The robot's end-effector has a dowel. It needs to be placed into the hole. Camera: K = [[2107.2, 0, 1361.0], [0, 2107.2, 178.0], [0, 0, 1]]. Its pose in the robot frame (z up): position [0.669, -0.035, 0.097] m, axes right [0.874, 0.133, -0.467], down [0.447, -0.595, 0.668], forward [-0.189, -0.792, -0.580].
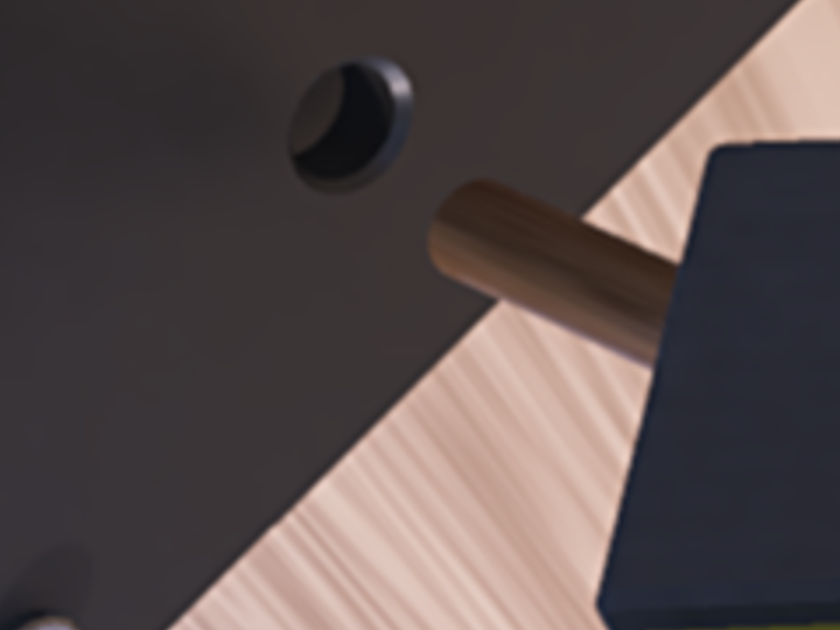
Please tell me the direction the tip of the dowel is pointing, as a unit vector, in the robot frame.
[-0.97, -0.25, -0.04]
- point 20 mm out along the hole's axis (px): [685, 266]
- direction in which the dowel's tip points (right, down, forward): [-0.86, -0.31, 0.40]
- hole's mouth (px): [352, 125]

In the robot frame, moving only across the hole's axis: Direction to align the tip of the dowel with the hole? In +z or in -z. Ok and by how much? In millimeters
1.3 mm -z
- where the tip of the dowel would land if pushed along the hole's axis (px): [350, 174]
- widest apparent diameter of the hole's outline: 126 px
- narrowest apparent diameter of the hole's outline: 94 px

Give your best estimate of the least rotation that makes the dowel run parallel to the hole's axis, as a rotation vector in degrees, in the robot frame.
[0, 2, -2]
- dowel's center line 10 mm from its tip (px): [623, 297]
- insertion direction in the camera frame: [-0.88, -0.31, 0.35]
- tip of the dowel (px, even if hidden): [464, 223]

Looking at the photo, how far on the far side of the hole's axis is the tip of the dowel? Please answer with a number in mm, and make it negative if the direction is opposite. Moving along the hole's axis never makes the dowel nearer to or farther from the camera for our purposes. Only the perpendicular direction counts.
+1.3

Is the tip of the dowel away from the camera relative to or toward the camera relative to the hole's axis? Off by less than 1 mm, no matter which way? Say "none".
away
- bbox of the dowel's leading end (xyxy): [430, 186, 497, 261]

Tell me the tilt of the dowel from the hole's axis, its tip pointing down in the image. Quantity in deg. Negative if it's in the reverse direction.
-1.0

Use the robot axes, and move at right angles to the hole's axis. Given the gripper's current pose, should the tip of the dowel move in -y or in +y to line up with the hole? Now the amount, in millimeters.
2.0 mm +y
